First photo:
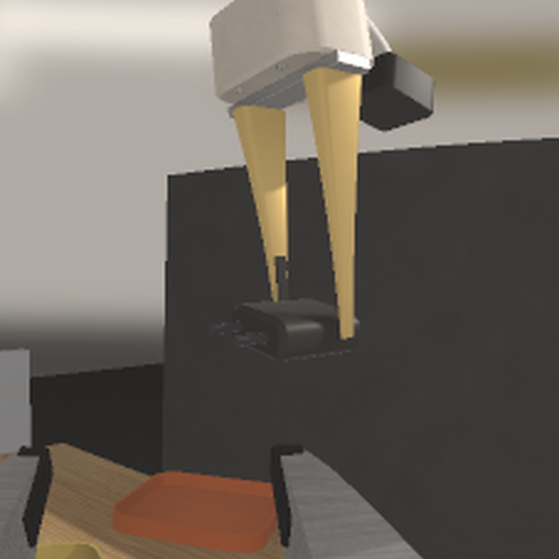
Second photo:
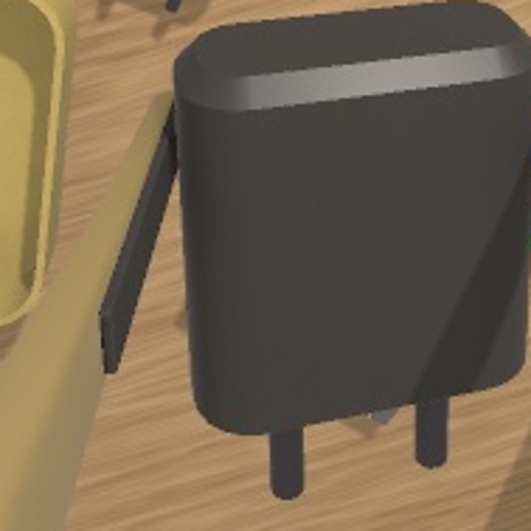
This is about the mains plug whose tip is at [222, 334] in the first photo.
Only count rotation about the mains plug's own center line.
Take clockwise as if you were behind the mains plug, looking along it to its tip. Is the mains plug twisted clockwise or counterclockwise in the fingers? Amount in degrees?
Counterclockwise, 14 degrees
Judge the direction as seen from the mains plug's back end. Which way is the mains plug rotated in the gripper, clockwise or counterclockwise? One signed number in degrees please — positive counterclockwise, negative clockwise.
+14
